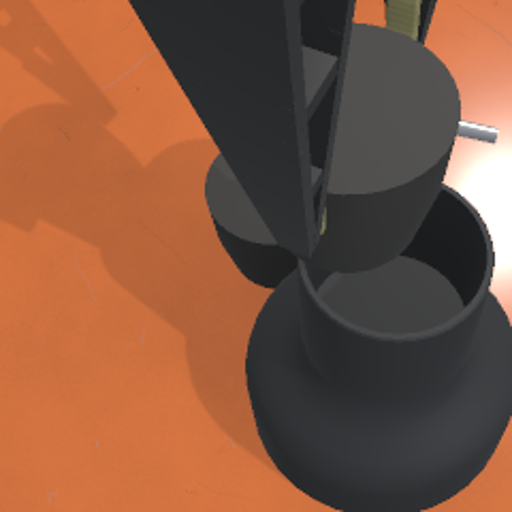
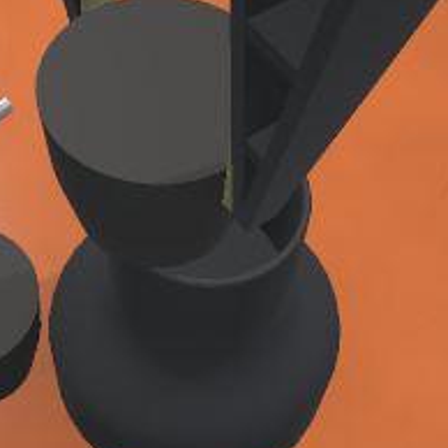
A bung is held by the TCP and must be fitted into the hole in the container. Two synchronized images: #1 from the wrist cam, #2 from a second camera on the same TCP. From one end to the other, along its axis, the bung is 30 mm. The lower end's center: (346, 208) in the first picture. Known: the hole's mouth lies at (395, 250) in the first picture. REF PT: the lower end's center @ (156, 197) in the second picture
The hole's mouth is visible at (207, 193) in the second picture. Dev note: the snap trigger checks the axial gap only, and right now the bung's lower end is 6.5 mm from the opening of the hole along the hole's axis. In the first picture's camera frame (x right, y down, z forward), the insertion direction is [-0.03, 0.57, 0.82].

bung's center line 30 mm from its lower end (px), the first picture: (348, 102)
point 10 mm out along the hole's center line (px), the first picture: (399, 221)
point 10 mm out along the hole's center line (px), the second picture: (211, 160)
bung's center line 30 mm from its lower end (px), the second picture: (158, 82)
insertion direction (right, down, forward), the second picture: [-0.03, 0.57, 0.82]
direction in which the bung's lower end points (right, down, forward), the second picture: [-0.03, 0.57, 0.82]
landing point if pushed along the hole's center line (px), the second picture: (156, 218)
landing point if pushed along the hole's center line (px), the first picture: (346, 227)
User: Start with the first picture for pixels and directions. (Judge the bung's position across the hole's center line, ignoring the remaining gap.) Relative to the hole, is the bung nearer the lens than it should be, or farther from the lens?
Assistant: Farther
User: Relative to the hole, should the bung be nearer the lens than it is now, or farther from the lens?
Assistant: Nearer
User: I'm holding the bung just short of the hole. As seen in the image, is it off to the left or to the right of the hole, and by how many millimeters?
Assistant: To the left, 9.7 mm
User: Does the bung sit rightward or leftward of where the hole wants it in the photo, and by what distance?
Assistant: Leftward, 9.7 mm
